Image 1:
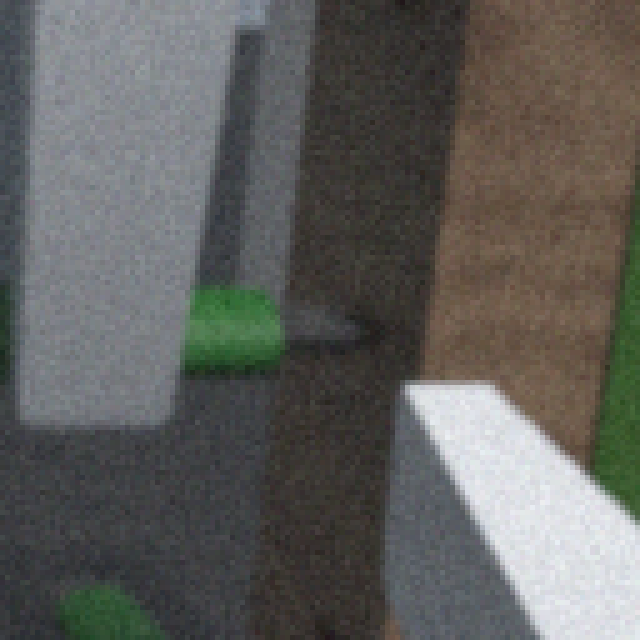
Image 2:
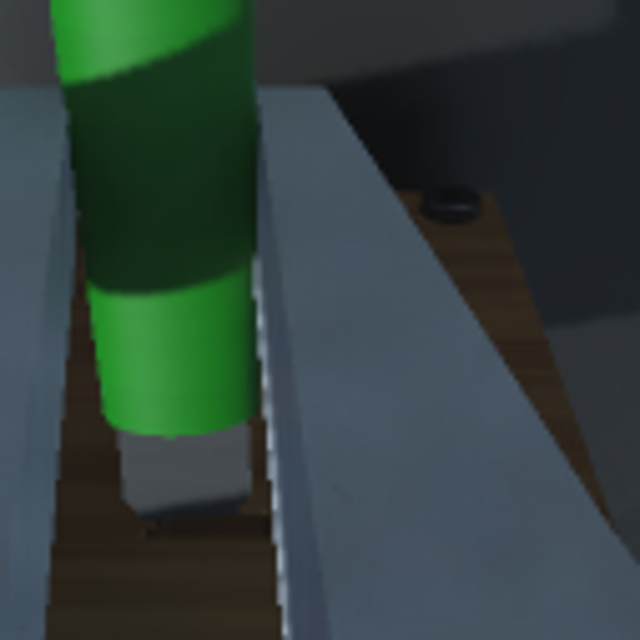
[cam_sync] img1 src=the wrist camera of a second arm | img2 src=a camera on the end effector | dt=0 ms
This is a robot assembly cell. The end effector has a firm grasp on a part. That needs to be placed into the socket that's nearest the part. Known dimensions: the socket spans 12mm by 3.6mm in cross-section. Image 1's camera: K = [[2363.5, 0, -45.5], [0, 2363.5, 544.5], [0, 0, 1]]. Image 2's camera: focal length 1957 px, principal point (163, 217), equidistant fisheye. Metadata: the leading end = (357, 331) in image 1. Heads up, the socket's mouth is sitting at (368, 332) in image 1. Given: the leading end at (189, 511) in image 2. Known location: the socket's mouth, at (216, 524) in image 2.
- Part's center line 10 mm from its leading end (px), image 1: (257, 332)
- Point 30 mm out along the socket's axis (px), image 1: (63, 328)
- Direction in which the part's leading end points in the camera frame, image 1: [0.98, -0.03, 0.18]
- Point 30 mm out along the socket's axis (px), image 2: (221, 181)
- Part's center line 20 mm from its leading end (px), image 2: (173, 287)
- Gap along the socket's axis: 1.8 mm
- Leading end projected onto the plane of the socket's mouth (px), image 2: (189, 530)
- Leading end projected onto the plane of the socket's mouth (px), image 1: (375, 332)
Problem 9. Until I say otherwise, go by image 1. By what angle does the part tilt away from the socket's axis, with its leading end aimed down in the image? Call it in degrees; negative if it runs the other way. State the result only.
-1
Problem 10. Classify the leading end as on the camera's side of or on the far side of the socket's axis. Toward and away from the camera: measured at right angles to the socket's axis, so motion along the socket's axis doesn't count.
Camera's side
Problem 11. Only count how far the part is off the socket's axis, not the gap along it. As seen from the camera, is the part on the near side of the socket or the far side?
near
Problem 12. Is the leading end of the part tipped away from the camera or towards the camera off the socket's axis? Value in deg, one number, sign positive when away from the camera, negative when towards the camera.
+4
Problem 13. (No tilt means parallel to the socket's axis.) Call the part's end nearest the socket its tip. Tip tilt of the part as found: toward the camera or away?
As found, the tip is tilted 4° away from the camera.
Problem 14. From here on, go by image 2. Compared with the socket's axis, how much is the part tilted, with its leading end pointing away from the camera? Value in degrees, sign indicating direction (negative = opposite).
0
